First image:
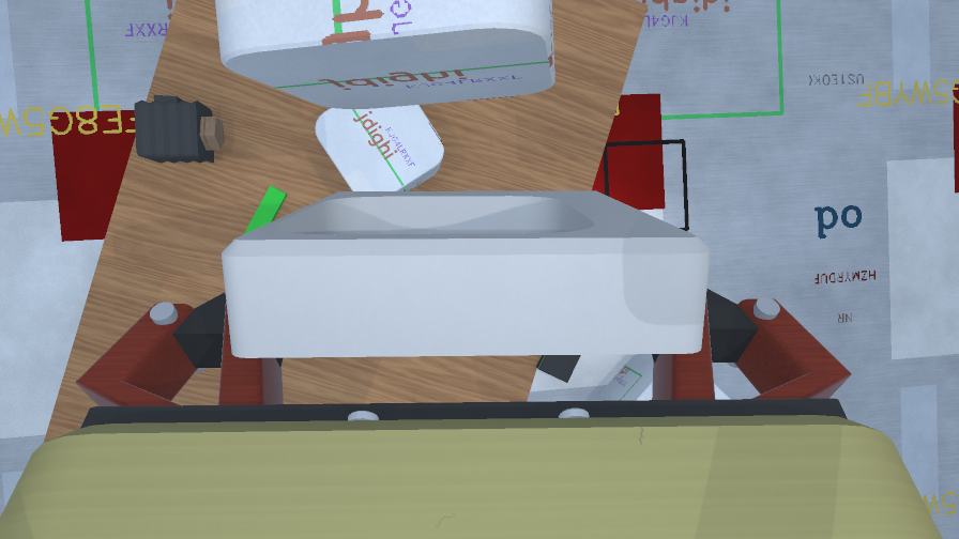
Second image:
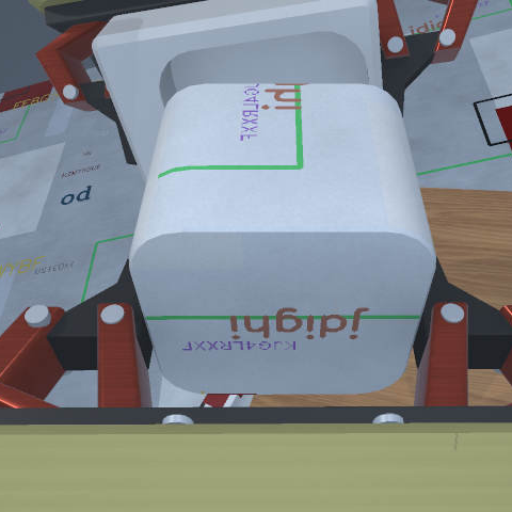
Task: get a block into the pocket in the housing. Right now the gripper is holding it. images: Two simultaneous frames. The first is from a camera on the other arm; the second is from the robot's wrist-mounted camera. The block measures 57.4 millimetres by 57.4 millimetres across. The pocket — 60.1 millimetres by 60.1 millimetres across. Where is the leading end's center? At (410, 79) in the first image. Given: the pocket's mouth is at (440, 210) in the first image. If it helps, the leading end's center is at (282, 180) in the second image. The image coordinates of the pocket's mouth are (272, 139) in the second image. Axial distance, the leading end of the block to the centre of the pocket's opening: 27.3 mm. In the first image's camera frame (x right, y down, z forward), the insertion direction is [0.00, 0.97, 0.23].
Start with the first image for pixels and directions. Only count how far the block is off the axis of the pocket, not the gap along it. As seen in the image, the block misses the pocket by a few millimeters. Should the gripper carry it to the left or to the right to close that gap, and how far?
To the right, 5 mm

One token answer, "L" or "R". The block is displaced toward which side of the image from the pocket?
L

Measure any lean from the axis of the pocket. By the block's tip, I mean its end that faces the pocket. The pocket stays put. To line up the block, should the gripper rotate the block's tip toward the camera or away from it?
Rotate the tip 8° away from the camera.

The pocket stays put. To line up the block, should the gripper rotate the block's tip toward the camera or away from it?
Rotate the tip 8° away from the camera.

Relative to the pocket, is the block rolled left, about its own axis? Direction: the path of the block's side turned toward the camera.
yes

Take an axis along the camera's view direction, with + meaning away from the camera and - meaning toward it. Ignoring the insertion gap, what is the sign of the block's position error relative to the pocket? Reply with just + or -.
-

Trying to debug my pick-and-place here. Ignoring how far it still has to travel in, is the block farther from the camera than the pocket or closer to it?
Closer

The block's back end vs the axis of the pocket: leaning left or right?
left

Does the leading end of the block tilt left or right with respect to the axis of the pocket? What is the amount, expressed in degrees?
2 degrees right
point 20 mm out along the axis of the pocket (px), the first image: (438, 116)
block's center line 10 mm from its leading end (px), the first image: (407, 28)
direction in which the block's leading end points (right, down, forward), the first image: [0.05, 0.99, 0.10]
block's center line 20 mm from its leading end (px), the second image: (282, 234)
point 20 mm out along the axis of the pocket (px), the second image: (267, 175)
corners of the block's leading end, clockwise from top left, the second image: (158, 84), (405, 84), (375, 253), (189, 253)
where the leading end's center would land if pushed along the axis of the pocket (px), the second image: (288, 130)
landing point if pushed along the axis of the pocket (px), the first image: (414, 212)

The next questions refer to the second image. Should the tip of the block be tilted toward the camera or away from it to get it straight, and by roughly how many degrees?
Away from the camera, 6°
